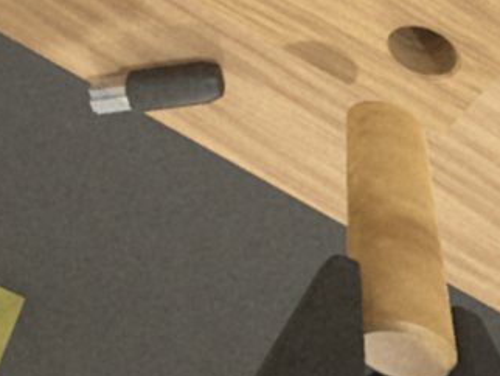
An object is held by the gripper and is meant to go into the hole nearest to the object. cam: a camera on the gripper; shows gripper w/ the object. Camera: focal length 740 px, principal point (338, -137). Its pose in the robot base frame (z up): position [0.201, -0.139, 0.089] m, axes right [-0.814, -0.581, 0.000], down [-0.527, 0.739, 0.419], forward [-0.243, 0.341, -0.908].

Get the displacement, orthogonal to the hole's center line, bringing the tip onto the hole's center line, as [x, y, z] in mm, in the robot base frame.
[-7.9, -5.5, 0.0]
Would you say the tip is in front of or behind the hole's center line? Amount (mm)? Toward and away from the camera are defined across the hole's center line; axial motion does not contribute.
in front, 1.4 mm
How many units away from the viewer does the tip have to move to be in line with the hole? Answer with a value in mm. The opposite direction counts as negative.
1.4
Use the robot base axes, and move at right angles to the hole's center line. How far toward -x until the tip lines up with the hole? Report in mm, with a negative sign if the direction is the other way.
7.9
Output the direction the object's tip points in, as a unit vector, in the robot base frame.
[0.00, 0.00, -1.00]
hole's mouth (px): (422, 53)
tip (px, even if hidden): (385, 123)
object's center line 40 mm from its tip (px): (400, 320)
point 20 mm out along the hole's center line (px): (433, 118)
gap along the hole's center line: 21.3 mm
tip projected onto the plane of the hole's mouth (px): (379, 52)
